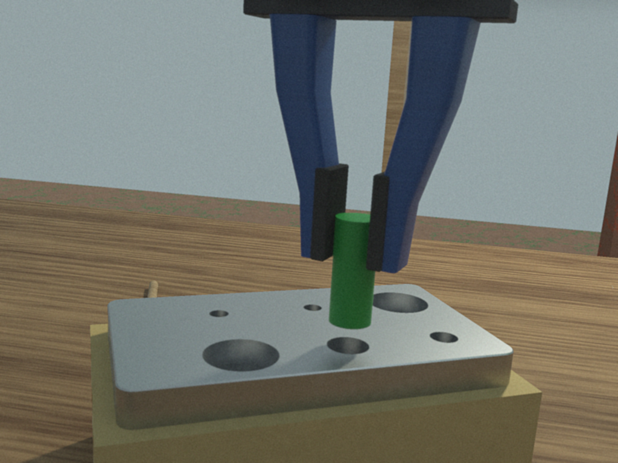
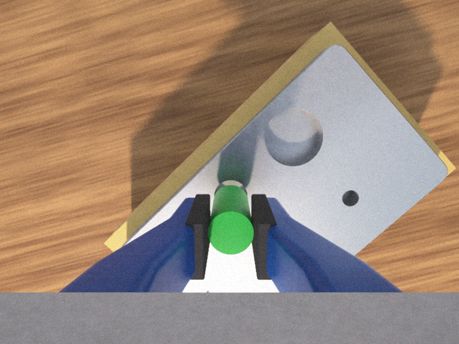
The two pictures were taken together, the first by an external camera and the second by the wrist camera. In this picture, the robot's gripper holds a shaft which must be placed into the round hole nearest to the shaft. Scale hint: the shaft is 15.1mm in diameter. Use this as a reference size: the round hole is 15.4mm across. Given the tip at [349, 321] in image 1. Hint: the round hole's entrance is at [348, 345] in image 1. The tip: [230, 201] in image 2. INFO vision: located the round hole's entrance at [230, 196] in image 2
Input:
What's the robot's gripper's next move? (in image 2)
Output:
It's lined up and straight, so push it straight in.
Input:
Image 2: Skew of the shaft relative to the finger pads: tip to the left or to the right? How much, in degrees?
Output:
0.0°
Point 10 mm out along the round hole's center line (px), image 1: [350, 319]
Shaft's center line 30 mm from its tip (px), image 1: [356, 239]
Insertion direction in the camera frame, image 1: [-0.06, 0.97, 0.23]
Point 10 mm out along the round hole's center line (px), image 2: [230, 202]
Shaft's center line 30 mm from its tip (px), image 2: [230, 225]
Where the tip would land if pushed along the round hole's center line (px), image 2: [230, 196]
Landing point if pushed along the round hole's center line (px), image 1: [347, 345]
